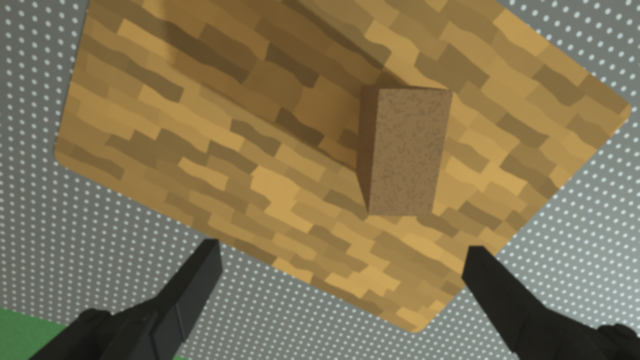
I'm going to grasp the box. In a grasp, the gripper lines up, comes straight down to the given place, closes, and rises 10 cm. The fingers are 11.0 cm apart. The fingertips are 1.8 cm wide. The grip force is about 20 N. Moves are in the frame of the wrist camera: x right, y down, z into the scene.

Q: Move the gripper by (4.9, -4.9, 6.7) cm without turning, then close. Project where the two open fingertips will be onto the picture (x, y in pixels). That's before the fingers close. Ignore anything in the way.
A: (325, 158) and (483, 162)

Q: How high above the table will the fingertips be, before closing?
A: 4.6 cm

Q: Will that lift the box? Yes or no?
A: Yes

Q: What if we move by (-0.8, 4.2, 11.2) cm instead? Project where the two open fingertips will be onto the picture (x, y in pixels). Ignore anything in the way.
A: (258, 269) and (386, 272)

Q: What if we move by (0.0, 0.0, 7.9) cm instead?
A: (259, 226) and (408, 230)
